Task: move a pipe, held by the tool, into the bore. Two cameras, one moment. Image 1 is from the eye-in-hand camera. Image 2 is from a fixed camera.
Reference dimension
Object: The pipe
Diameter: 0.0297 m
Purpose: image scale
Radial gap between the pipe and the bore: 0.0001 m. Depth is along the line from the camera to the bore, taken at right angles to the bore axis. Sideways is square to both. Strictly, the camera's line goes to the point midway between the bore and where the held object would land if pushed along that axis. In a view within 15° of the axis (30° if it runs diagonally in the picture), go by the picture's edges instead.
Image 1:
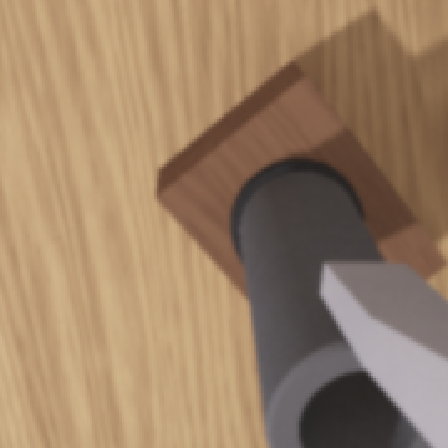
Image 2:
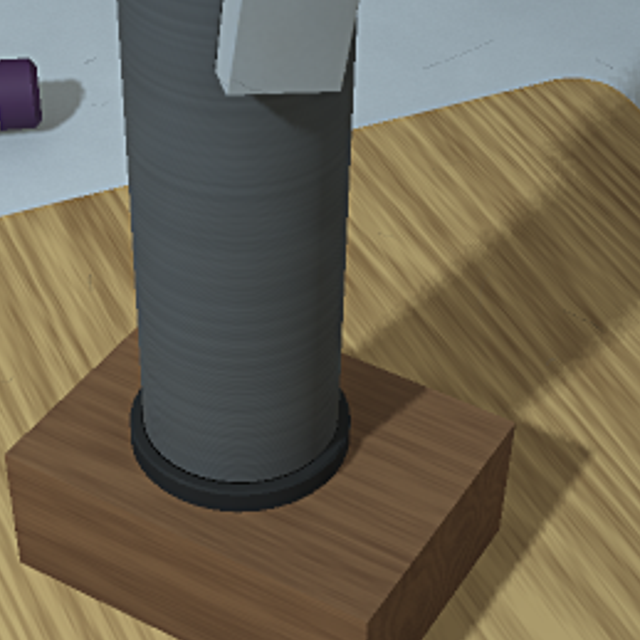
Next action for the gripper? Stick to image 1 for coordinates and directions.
It's lined up and straight, so slide it straight in.
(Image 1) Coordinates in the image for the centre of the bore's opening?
x=298, y=228
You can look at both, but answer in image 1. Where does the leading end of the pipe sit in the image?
x=299, y=229
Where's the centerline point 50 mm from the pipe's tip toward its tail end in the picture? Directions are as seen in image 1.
x=330, y=324
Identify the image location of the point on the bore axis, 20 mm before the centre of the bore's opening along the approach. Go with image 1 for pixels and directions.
x=309, y=261
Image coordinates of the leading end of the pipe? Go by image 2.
x=241, y=413
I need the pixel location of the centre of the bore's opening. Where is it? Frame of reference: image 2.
x=240, y=414
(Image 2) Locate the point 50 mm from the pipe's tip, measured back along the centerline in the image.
x=238, y=134
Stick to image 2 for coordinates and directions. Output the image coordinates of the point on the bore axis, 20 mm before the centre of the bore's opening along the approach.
x=239, y=313
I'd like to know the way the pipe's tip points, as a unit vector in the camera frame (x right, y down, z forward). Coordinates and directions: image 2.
[-0.02, 0.71, 0.71]
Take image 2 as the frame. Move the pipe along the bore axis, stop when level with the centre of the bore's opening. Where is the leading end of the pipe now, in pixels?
x=241, y=414
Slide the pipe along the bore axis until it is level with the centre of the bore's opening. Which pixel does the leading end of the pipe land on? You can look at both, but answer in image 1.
x=299, y=228
